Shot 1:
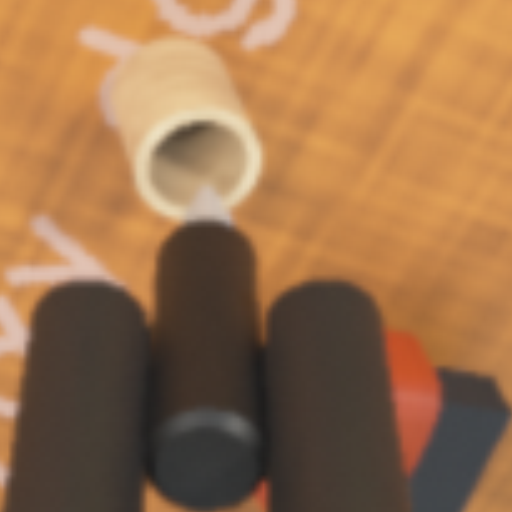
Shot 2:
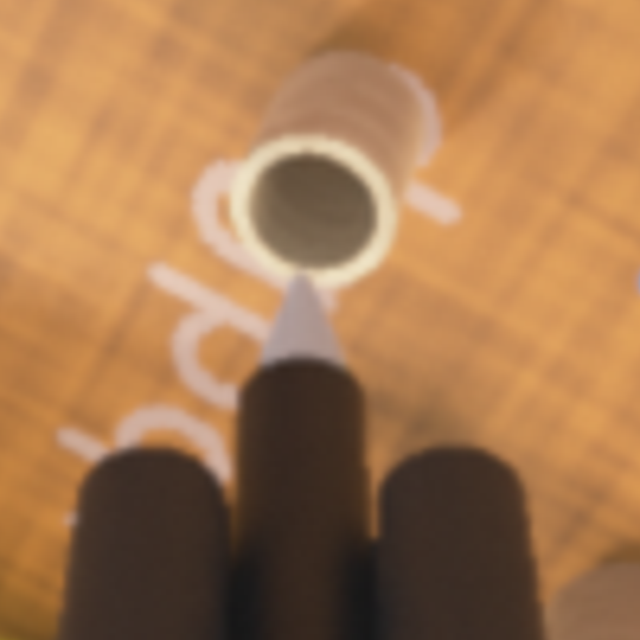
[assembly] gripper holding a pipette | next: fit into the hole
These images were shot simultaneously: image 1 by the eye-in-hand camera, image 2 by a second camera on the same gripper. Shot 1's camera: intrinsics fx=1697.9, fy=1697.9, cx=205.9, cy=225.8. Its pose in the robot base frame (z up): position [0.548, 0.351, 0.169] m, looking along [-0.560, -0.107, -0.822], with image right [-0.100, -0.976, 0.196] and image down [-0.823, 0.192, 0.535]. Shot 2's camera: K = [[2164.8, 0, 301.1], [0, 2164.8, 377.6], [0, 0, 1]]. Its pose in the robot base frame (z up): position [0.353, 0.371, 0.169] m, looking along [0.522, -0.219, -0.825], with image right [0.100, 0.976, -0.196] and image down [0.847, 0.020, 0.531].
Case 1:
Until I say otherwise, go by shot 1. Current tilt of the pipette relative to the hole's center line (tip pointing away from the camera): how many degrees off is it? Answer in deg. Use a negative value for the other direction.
10
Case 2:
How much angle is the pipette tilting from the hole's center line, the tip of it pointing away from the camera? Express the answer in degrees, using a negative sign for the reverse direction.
10
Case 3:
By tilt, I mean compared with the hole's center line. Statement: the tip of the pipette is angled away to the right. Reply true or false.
true
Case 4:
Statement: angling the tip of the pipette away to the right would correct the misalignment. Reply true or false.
false
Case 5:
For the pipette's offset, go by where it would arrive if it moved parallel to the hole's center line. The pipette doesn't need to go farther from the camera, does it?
Yes, it does.
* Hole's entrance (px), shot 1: (198, 165)
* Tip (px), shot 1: (206, 192)
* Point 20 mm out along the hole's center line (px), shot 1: (233, 258)
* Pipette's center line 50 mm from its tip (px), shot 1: (206, 442)
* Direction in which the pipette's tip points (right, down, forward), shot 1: [0.00, -0.45, 0.89]
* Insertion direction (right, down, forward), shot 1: [-0.20, -0.54, 0.82]
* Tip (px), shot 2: (301, 279)
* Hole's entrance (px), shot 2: (312, 212)
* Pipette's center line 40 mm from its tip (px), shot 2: (301, 607)
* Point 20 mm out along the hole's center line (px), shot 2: (265, 325)
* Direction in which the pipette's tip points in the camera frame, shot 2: [0.00, -0.63, 0.78]
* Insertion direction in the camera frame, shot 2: [0.20, -0.53, 0.82]
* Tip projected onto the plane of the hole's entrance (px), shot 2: (320, 230)
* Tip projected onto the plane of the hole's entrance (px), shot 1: (191, 152)
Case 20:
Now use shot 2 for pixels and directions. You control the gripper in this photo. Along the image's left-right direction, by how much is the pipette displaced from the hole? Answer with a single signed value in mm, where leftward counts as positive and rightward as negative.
-1.3 mm
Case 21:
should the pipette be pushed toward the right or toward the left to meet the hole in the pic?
toward the left
